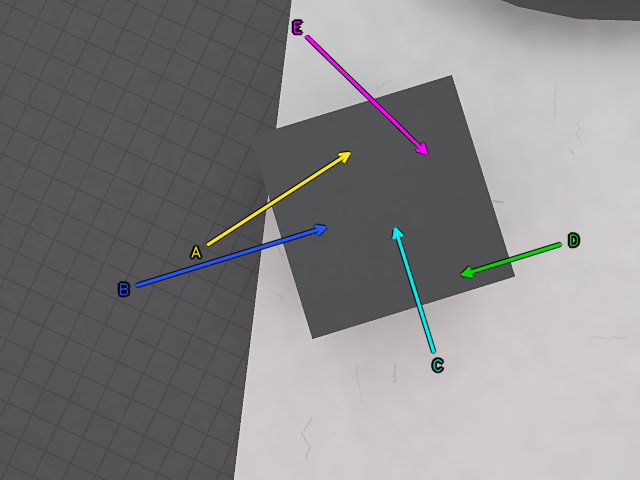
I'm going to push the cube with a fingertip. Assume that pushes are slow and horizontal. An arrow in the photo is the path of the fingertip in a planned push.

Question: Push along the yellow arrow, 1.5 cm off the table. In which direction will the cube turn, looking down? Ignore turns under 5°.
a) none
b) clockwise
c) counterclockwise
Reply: b
